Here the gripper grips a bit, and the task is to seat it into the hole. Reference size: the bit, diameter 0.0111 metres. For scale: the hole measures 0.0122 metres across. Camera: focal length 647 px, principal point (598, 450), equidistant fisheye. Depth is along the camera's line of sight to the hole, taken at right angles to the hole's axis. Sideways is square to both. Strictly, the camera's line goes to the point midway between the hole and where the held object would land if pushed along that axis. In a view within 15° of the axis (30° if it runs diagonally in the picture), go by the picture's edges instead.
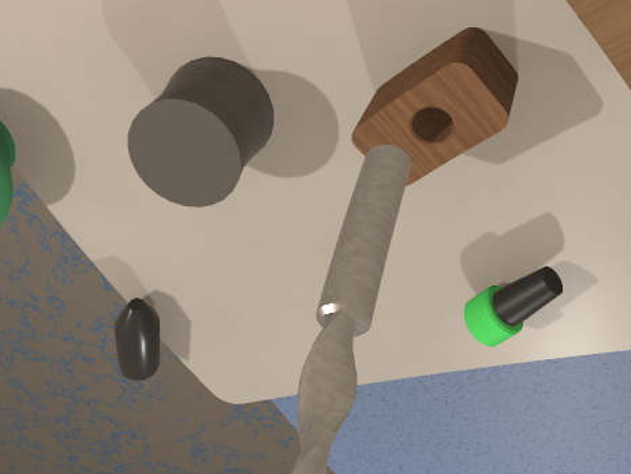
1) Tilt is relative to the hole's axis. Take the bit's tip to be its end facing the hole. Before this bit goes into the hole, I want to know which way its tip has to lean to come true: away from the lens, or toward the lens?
Away from the lens
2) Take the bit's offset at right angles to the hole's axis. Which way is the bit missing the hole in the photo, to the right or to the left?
It's missing it to the left.
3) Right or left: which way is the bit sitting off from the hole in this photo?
left
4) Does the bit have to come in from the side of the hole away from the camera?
No
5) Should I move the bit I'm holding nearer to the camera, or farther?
I should move it farther.
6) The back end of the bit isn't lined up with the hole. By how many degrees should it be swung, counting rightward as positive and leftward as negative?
-4°
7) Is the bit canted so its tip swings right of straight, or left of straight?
Left
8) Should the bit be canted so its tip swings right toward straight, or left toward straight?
Right
